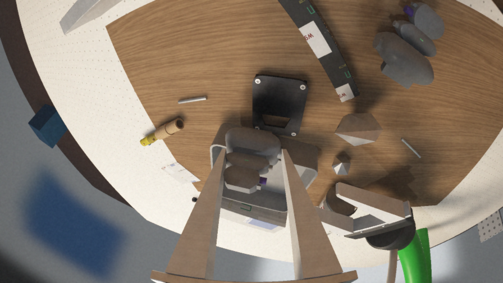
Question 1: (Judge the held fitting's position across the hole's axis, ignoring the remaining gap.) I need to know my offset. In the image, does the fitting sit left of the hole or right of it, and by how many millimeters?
Left of it, 14.8 mm
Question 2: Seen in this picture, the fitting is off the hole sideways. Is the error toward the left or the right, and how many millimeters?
Toward the left, 14.8 mm
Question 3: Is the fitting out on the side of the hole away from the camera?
Yes
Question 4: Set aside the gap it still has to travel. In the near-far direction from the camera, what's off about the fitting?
It's too far from the camera.
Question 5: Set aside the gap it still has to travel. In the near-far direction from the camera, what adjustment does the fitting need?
Move it nearer the camera.
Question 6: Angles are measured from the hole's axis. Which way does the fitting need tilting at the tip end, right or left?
Left
